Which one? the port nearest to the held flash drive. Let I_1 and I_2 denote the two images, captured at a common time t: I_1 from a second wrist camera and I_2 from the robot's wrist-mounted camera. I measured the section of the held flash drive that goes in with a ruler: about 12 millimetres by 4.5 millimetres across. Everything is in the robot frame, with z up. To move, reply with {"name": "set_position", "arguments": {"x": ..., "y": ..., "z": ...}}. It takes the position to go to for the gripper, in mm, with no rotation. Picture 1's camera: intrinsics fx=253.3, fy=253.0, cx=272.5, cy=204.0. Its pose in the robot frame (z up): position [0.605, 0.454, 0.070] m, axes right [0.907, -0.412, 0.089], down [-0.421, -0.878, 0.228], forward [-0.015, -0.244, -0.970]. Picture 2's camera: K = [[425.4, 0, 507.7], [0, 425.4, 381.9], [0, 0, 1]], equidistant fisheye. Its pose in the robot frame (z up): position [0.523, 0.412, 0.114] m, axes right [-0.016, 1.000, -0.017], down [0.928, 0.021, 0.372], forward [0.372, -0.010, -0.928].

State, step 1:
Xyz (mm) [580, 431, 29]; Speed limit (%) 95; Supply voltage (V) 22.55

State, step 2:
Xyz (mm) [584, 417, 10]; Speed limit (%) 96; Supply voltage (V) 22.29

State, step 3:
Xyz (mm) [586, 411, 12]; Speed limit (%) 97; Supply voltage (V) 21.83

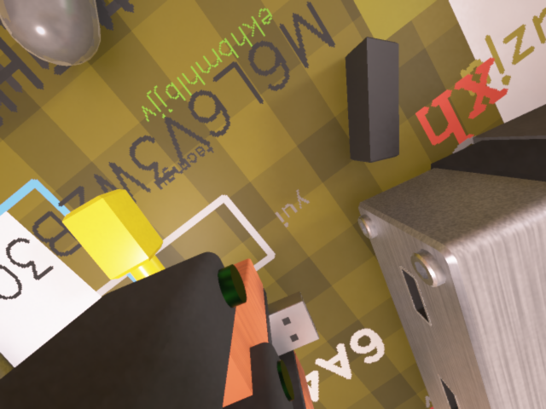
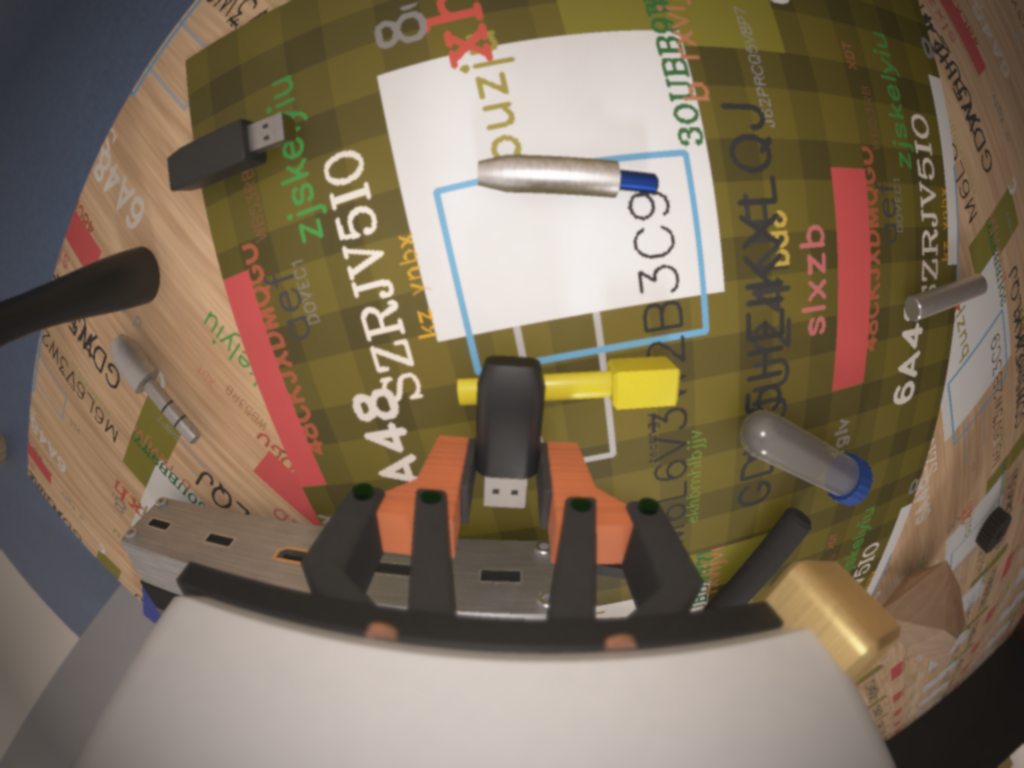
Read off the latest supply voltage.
21.83 V
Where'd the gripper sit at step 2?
[584, 417, 10]
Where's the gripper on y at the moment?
411
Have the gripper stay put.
{"name": "set_position", "arguments": {"x": 586, "y": 411, "z": 12}}
